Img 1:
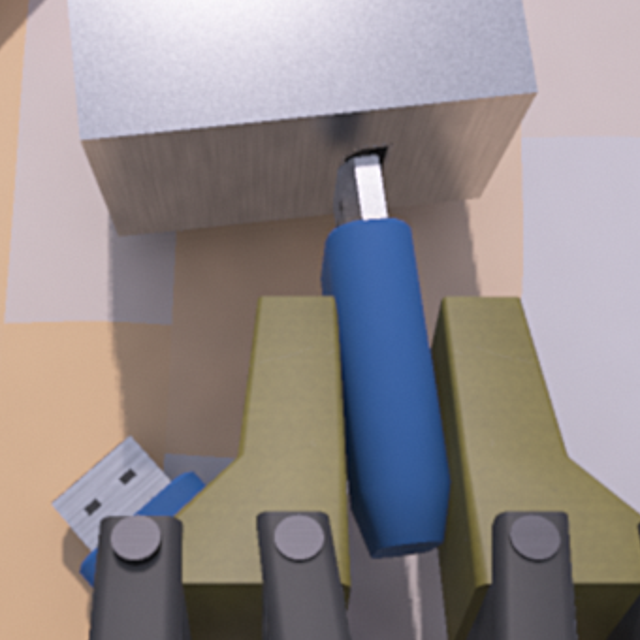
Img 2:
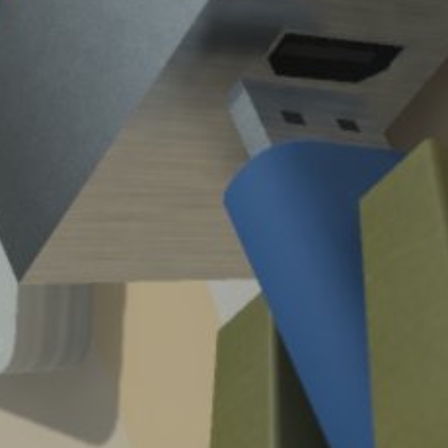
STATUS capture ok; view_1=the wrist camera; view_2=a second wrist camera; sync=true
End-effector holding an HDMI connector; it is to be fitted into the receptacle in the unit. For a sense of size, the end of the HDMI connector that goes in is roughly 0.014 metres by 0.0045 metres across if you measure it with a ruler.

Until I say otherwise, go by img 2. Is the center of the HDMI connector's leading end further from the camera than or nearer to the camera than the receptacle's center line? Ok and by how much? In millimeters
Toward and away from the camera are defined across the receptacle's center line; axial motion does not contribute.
nearer, 3.3 mm
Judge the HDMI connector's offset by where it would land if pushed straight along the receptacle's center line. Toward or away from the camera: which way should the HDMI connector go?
Away from the camera
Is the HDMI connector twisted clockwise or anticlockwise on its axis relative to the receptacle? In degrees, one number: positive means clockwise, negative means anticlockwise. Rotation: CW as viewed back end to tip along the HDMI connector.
0
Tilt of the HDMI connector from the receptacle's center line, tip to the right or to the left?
right
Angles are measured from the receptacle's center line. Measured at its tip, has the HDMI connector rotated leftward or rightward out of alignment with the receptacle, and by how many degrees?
Rightward, 2°
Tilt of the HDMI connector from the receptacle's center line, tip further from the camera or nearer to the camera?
further
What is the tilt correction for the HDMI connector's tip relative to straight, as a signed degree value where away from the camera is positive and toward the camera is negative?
-3°
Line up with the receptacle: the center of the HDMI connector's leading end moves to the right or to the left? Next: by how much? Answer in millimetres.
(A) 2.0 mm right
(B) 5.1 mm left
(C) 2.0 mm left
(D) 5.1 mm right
D
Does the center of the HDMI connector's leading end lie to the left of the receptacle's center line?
yes
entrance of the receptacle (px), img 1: (361, 172)
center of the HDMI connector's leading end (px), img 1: (353, 183)
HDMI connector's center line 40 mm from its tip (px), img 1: (399, 507)
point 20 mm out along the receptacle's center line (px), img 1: (382, 322)
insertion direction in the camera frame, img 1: [-0.11, -0.98, 0.17]
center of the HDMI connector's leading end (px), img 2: (289, 102)
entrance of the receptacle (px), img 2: (331, 59)
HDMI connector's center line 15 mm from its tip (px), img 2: (353, 236)
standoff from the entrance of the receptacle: 3.7 mm
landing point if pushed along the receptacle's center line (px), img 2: (272, 71)
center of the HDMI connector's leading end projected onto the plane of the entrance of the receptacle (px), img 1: (349, 155)
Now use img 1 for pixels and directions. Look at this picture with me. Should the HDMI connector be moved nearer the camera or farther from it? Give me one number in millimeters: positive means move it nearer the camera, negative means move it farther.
-5.9 mm
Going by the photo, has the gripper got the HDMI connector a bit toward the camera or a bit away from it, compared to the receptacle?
A bit toward the camera, 5.9 mm.
